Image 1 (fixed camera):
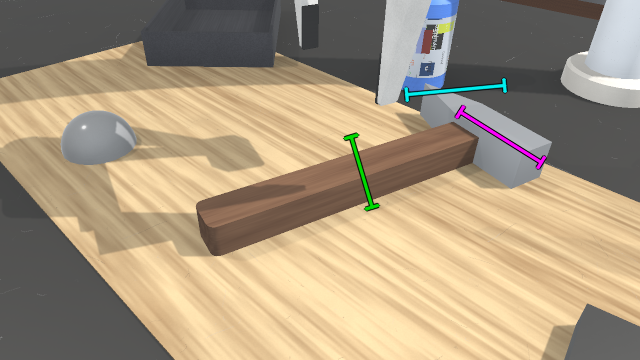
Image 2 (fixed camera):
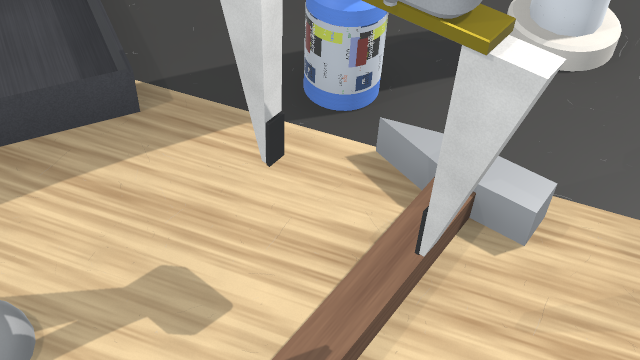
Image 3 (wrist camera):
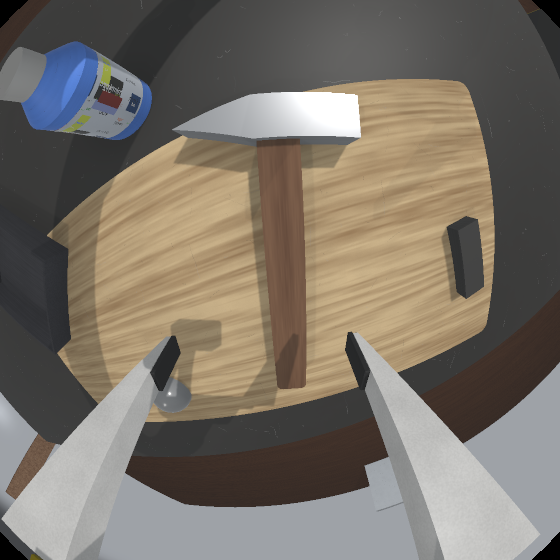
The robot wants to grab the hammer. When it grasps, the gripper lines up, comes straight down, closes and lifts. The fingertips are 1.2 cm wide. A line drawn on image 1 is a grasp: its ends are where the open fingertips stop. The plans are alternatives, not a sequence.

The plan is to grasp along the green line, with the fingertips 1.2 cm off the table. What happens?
It swings in the fingers, since they grip too far from its center of mass.

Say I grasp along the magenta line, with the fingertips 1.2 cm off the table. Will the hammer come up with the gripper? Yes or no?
No

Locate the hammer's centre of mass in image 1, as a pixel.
(469, 139)
